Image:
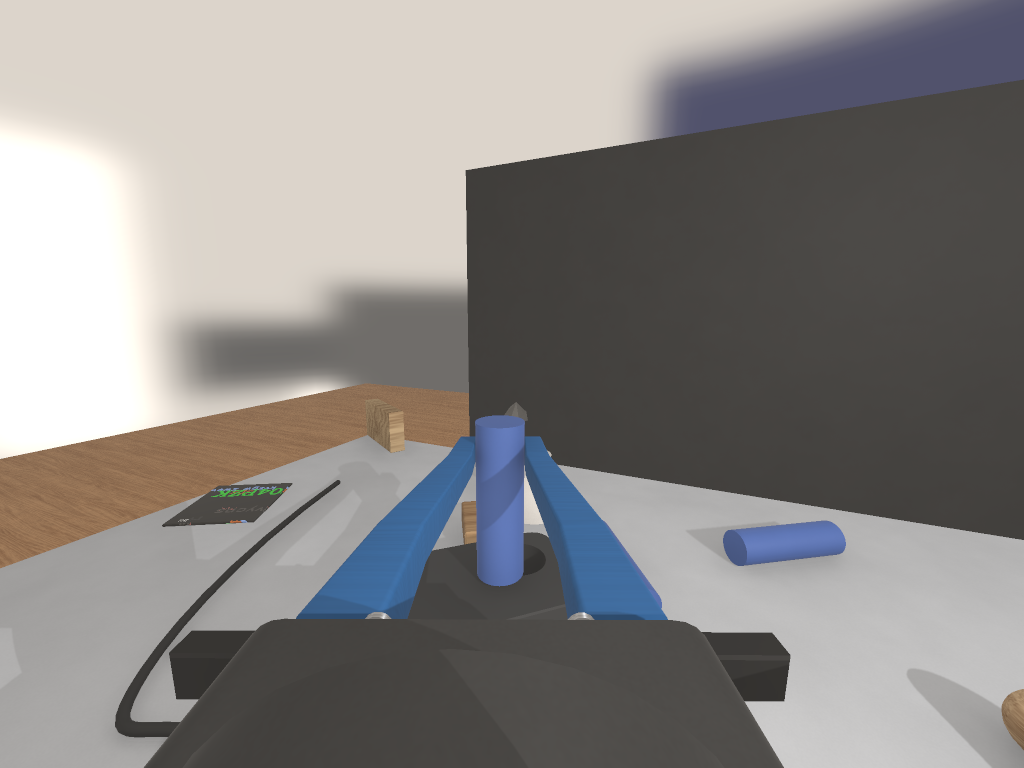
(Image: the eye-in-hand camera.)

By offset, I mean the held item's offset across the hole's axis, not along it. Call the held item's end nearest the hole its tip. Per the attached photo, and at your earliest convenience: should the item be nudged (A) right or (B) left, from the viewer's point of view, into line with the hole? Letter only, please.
A
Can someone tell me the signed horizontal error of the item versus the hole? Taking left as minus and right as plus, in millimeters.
-9.1 mm
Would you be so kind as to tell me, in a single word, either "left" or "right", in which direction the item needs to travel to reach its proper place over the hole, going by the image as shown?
right
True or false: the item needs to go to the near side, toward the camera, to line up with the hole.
False
